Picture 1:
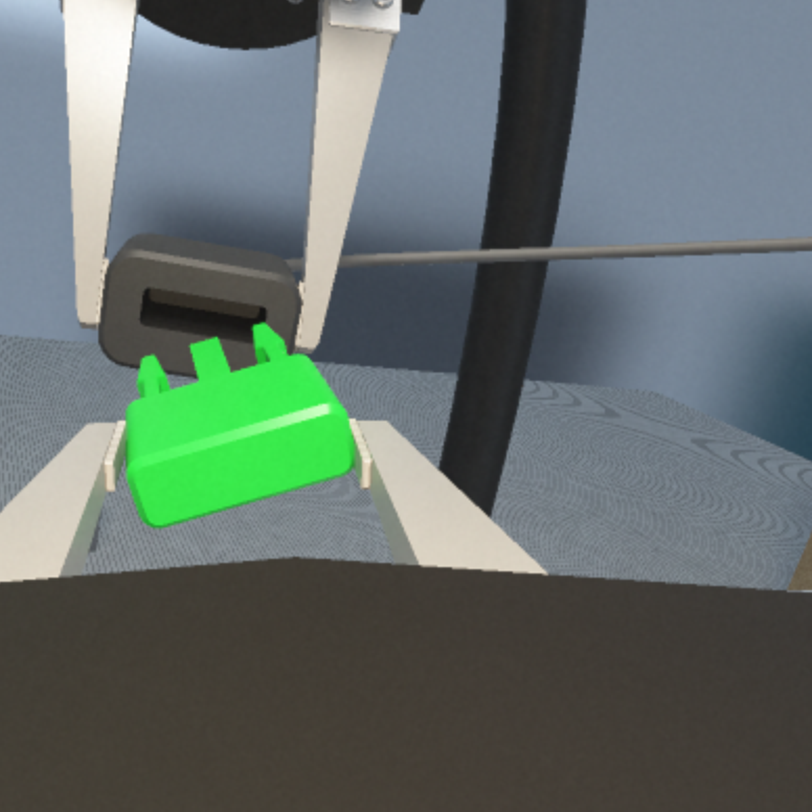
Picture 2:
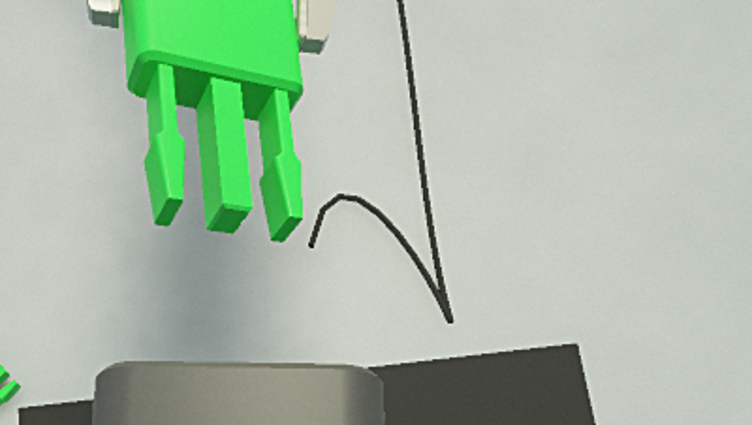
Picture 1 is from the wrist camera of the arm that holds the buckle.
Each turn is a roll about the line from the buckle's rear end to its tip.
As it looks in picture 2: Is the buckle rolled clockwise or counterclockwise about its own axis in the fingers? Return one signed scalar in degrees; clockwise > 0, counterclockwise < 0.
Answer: 14.1
